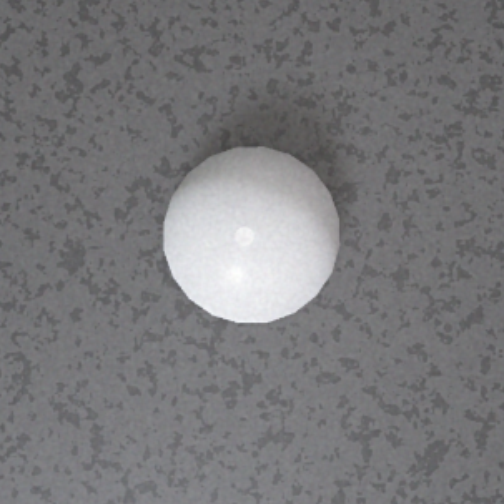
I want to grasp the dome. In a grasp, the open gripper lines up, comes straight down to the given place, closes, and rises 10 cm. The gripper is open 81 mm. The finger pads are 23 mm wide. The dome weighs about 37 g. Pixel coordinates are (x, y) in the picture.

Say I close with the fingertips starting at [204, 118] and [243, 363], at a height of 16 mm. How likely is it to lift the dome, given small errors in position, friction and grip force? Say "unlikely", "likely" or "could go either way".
could go either way
